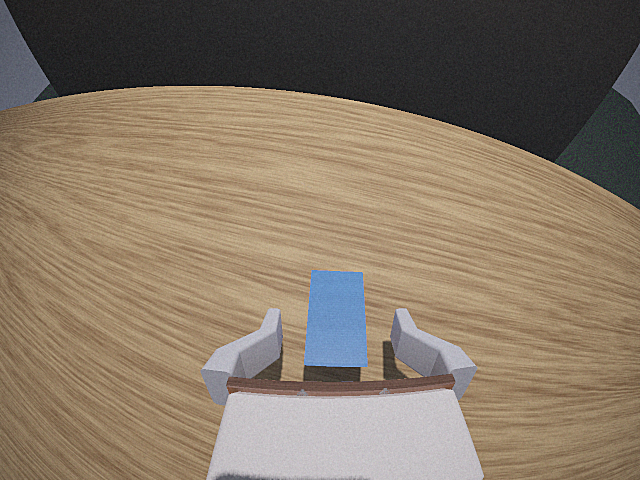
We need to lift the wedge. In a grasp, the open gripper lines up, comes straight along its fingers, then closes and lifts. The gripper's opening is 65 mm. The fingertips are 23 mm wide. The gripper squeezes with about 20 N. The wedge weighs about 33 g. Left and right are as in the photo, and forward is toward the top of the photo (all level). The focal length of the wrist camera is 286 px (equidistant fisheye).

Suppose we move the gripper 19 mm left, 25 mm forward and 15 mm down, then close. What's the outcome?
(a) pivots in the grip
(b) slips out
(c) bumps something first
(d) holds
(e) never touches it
c

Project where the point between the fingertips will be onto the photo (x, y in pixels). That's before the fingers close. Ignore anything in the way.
[306, 291]
